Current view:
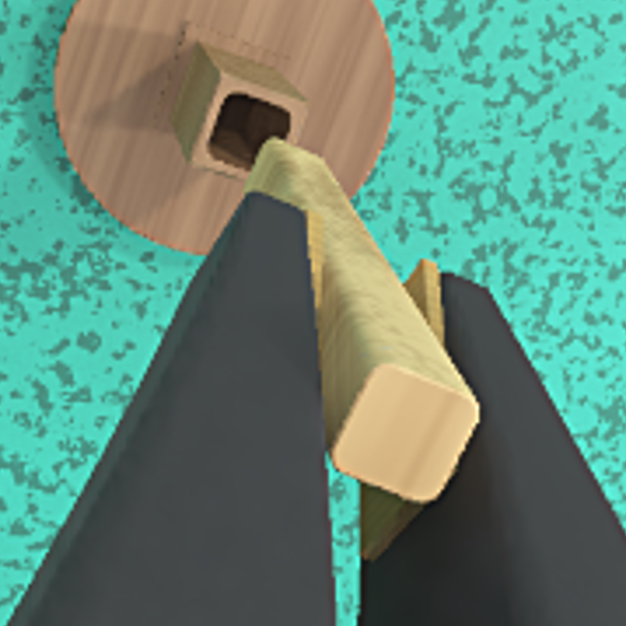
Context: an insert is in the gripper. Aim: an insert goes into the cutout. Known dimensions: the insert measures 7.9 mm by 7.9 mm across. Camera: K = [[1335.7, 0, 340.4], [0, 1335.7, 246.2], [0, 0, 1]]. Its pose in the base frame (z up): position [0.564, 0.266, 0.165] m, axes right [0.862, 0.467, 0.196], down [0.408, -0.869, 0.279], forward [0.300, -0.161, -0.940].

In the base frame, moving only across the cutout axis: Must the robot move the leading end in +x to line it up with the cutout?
No

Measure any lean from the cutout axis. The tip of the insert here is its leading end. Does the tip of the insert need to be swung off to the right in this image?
No.

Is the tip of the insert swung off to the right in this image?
Yes.

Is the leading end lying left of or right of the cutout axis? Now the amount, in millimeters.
Right, 2.4 mm

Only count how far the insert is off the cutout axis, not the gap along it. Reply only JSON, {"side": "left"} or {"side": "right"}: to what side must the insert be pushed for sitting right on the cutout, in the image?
{"side": "left"}

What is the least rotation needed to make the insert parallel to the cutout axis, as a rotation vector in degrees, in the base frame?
[-1, 3, 0]

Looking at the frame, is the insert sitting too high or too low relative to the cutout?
Too low

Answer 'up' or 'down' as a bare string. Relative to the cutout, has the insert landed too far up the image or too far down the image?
down

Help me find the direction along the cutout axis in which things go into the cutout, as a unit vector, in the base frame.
[0.00, 0.00, -1.00]

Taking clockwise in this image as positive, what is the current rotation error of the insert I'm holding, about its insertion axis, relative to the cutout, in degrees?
+5°

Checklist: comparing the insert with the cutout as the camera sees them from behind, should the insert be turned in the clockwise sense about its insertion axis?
No

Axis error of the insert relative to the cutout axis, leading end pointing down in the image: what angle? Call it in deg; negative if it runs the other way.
1

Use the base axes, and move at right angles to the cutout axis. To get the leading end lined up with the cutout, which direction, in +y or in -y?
+y
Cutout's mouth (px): (249, 134)
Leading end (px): (284, 178)
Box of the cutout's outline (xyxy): [202, 88, 295, 179]
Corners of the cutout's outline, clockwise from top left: (227, 88), (295, 112), (270, 179), (202, 156)
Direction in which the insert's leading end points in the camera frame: [-0.14, -0.27, 0.95]

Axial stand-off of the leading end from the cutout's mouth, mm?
Hard to tell from nearly end-on: about 7 to 25 mm. A side view would settle it.
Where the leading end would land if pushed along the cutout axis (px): (268, 155)
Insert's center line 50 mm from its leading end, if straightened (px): (381, 322)
